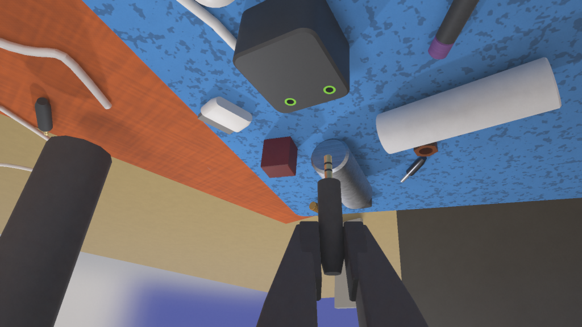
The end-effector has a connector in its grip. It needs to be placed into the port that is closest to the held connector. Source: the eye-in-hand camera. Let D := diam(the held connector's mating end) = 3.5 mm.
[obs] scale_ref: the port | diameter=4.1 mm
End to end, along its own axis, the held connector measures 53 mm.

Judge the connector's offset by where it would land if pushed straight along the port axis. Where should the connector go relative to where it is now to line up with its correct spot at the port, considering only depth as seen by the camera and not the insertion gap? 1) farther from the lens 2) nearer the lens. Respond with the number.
1

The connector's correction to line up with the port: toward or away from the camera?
Away

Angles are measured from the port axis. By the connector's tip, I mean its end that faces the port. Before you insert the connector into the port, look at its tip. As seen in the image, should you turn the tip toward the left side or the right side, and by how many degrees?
The right side, 3 degrees
